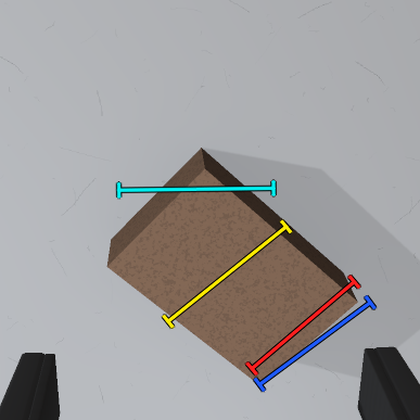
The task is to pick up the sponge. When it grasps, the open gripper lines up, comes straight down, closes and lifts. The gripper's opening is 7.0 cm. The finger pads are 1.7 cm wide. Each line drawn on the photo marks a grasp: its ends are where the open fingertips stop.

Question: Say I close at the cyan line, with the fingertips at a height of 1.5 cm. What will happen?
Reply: It slips out as the fingers close.
